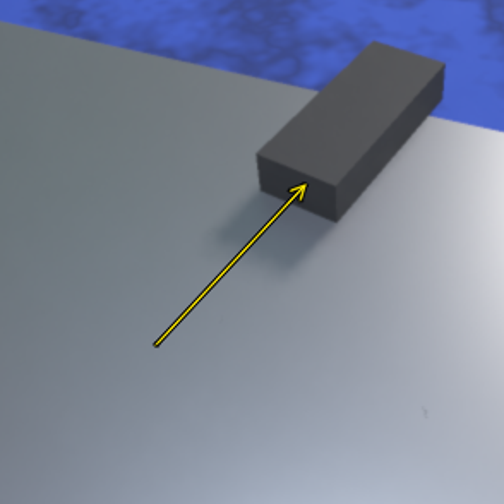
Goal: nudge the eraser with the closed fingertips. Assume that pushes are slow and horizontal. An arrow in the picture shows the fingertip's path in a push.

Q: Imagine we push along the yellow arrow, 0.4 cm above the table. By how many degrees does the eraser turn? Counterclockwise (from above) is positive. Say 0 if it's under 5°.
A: 0
